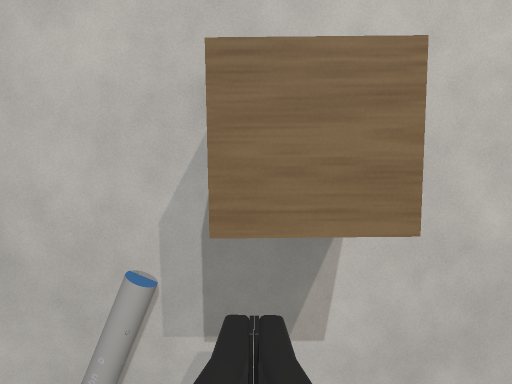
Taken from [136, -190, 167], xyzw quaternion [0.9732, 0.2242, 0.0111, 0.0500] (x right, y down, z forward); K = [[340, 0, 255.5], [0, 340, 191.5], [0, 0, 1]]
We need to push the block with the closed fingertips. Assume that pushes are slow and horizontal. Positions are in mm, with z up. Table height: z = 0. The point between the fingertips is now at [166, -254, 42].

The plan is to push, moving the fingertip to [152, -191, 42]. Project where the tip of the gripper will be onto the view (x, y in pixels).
[293, 177]

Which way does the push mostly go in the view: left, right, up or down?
up

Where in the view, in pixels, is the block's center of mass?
[299, 144]

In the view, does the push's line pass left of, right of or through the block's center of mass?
Through it

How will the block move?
It slides along with almost no turn.
